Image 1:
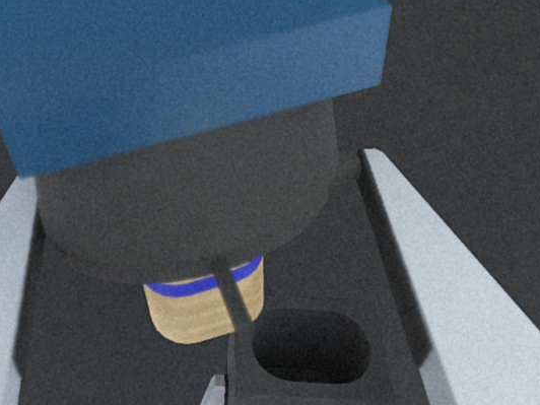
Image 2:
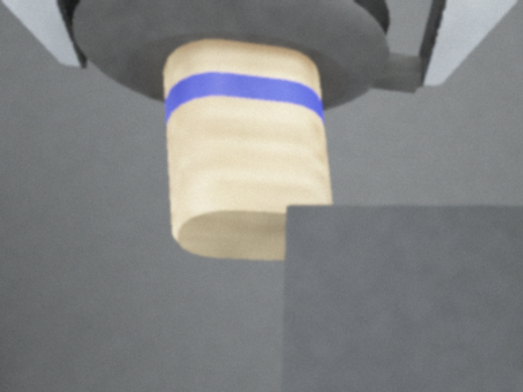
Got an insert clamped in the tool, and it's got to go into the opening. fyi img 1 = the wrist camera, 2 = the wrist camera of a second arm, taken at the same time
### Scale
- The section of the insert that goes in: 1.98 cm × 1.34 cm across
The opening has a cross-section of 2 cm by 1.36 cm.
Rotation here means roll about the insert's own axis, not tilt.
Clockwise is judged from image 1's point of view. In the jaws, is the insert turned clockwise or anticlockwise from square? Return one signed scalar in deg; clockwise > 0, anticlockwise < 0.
-13
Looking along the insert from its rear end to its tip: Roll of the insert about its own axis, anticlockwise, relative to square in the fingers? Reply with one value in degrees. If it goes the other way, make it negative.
13
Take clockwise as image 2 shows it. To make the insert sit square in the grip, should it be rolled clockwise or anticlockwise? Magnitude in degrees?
13° anticlockwise
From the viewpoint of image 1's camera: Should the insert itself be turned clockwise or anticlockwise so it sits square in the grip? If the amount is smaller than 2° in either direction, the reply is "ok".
clockwise
